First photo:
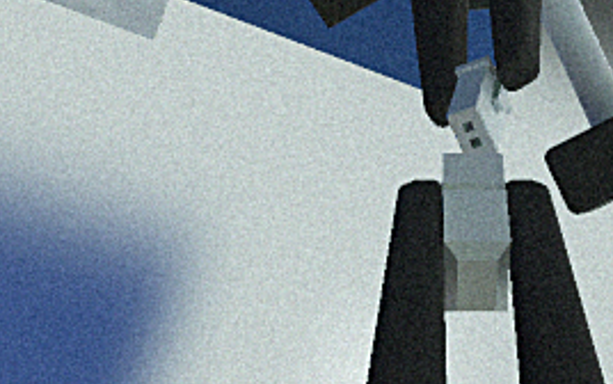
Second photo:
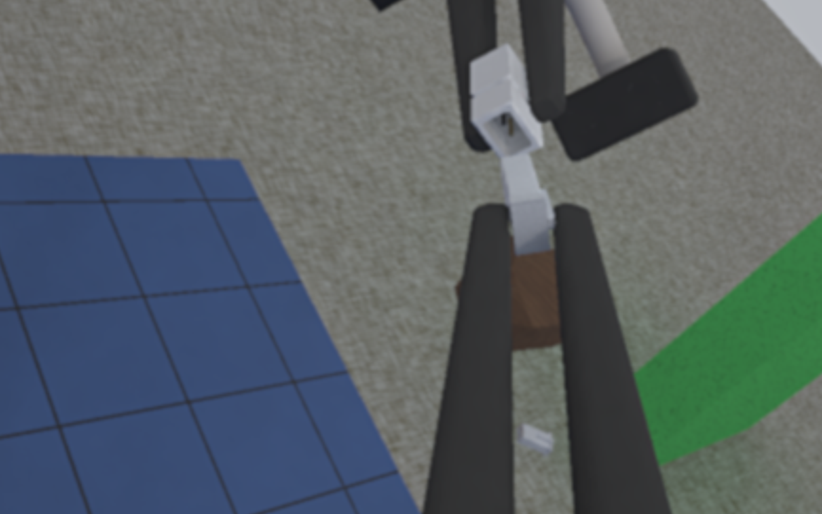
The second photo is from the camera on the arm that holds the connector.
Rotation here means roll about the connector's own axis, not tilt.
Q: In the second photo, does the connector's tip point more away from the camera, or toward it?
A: away

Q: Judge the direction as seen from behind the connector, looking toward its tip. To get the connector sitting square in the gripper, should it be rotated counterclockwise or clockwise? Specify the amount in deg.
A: clockwise, 7 degrees

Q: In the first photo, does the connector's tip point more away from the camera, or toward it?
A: toward
